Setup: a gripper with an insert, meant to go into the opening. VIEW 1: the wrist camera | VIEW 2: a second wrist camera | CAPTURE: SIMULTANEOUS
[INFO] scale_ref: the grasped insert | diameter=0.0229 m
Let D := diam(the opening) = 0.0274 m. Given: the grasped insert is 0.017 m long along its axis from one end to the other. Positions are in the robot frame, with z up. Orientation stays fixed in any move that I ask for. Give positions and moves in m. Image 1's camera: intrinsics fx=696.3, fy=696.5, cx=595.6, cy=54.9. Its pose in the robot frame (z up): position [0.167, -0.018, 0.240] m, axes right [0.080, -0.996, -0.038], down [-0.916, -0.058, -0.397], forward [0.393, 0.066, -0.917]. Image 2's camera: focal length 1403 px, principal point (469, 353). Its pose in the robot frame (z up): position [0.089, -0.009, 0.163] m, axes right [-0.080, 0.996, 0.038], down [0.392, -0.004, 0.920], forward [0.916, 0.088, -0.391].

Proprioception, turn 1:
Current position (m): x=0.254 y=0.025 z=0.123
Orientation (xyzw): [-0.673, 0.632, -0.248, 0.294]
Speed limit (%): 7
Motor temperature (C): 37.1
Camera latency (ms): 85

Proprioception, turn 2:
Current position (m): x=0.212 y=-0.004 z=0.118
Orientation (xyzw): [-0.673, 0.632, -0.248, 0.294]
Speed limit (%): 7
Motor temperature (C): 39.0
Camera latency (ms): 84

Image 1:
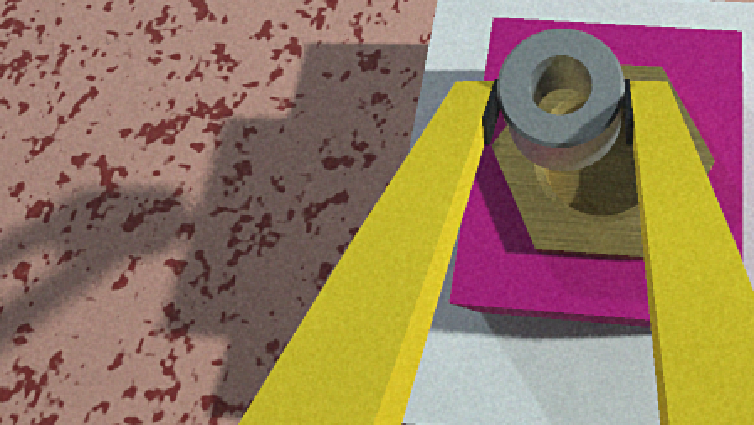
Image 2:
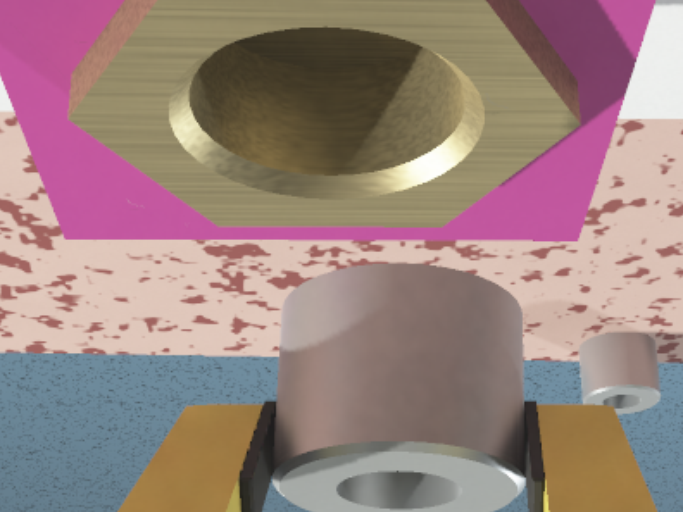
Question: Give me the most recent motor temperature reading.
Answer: 39.0 C

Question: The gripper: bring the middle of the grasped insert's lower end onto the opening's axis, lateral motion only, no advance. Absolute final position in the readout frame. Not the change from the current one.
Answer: x=0.210 y=-0.011 z=0.118

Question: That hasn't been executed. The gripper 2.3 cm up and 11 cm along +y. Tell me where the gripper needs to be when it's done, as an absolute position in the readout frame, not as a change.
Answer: x=0.212 y=0.106 z=0.141
